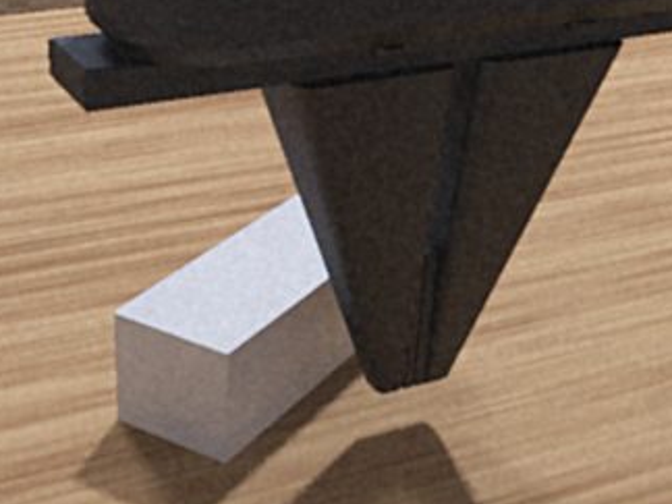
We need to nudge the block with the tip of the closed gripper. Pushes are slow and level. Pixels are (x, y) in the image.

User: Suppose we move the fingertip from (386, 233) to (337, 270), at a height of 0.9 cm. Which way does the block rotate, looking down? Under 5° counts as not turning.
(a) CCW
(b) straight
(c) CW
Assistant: b
